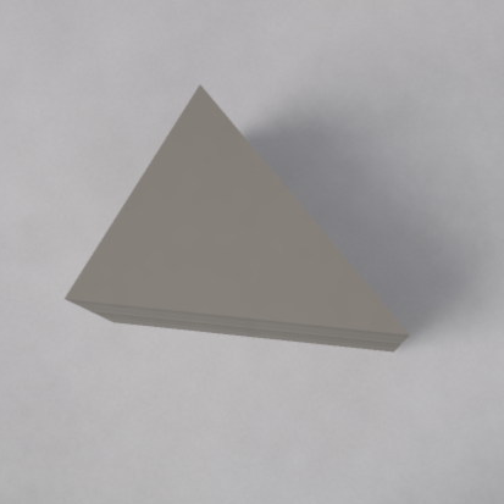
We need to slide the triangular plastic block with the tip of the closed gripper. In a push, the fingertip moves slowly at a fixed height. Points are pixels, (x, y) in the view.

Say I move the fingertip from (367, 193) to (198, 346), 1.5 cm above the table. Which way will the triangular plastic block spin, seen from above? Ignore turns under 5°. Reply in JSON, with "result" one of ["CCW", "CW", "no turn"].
{"result": "CW"}
